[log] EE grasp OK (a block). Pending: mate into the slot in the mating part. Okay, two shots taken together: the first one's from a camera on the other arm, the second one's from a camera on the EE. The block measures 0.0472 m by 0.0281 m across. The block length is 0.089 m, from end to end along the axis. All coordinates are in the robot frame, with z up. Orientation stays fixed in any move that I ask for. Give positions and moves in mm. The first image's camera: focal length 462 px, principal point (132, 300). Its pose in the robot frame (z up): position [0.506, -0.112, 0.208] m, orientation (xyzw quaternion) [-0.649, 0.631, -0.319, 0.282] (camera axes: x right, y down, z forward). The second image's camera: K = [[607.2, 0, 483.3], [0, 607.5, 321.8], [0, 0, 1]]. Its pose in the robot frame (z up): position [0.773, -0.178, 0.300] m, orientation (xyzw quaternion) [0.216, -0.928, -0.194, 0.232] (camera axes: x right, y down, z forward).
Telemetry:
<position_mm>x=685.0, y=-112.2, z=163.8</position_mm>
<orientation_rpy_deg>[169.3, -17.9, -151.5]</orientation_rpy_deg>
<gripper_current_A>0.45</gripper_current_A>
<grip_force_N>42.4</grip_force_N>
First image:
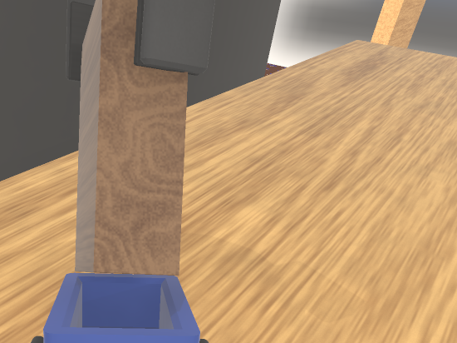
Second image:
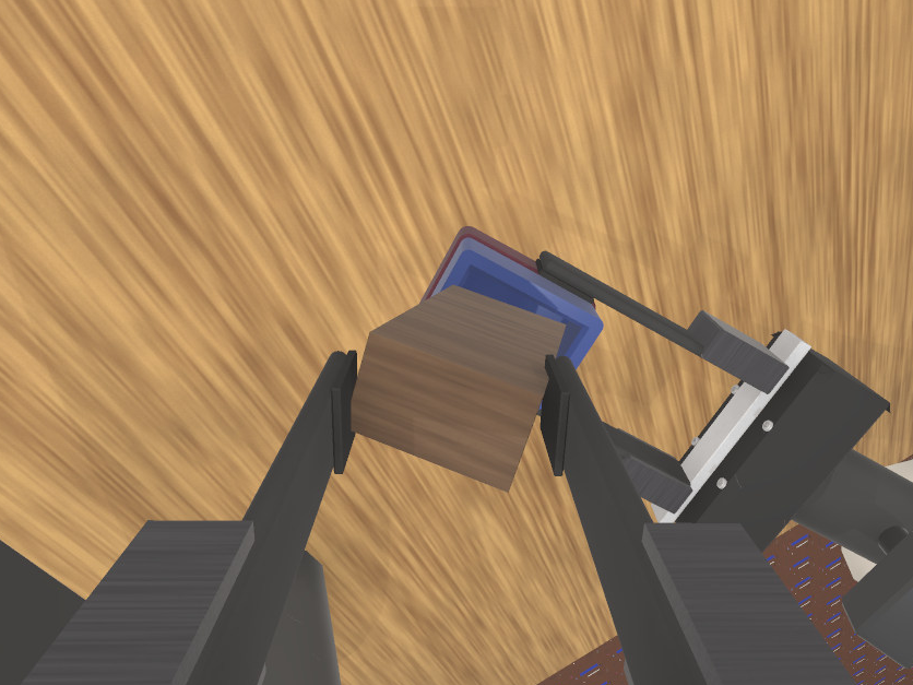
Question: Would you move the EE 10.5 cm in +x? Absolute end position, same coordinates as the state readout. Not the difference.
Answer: x=790.0, y=-112.2, z=163.8

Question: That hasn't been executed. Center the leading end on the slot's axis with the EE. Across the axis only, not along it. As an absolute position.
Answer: x=680.3, y=-112.8, z=165.6
